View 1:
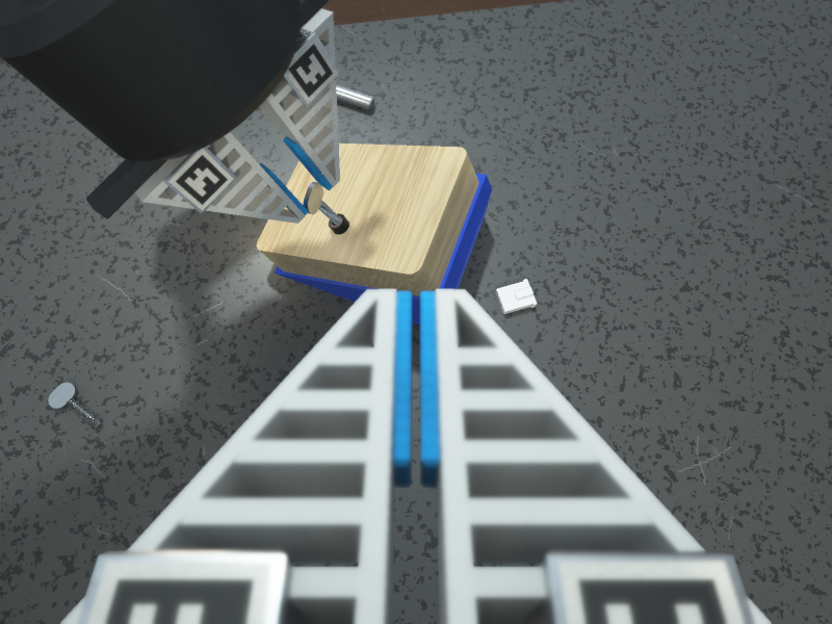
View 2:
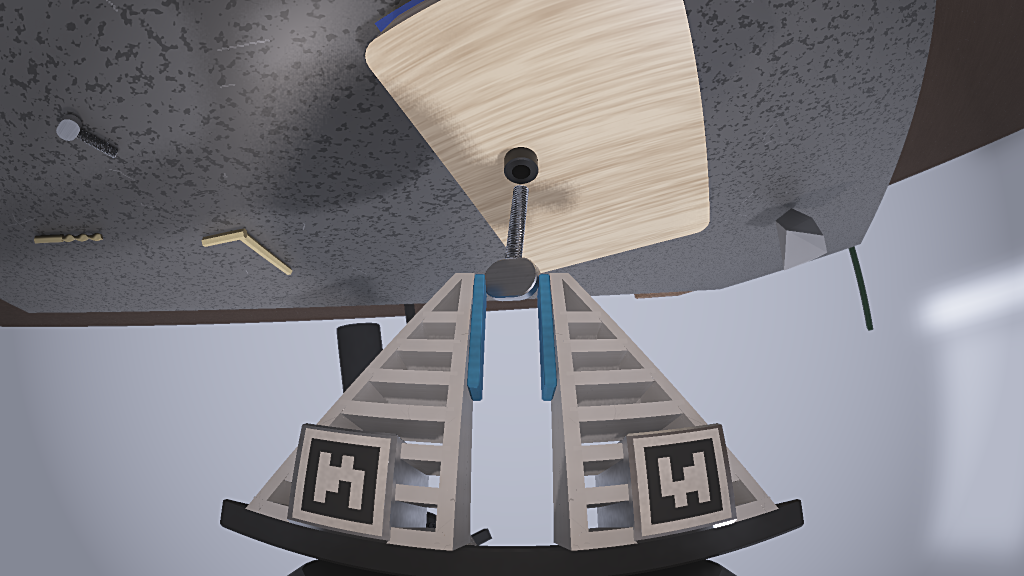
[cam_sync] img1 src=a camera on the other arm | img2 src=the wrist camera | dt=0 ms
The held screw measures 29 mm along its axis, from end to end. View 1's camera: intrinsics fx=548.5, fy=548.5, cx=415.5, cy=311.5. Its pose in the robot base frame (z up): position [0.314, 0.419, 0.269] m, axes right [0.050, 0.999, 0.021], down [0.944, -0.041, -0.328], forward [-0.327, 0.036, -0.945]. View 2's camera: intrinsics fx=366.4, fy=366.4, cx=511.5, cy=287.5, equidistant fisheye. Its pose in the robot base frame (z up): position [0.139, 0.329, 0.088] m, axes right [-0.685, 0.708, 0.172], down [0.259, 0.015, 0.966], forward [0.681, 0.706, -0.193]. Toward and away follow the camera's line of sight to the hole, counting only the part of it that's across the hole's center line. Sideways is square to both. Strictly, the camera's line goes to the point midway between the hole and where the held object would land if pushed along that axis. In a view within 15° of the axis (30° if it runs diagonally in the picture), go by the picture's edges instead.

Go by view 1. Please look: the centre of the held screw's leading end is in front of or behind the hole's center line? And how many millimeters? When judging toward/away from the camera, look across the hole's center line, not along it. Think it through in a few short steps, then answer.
View 1: tip at (337, 220), hole at (336, 220)
View 2: tip at (521, 188), hole at (521, 172)
Let g be the gap along the axis, d the offset away from view 1's camera, and s the offset to the right in view 1
s ≈ 0.5 mm
In view 1 it looks -0.6 mm out along the axis: 0.73 g + 0.68 d = -0.6
In view 2 it looks 4.3 mm out along the axis: 0.62 g - 0.77 d + 0.15 s = 4.3
Solving: g = 2.5 mm, d = -3.5 mm
So: In front, 3.5 mm
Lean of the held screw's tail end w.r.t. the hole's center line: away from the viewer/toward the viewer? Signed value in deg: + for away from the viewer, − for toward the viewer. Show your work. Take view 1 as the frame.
If it were straight, the held screw would be seen about 47° from end-on
It's seen about 33° from end-on
Its tail end leans 47 - 33 = 14° toward the viewer, so its tip points away from the viewer
So: -14
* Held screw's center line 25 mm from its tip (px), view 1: (312, 197)
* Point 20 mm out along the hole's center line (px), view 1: (313, 194)
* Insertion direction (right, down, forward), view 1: [0.36, 0.44, 0.82]
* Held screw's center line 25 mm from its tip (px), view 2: (510, 280)
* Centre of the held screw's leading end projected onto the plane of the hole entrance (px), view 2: (521, 182)
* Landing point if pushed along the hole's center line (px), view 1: (340, 224)
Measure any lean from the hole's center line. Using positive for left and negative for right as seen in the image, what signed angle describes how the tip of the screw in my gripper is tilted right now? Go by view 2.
-6°
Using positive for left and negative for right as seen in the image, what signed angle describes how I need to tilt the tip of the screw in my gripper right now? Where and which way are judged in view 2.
6°
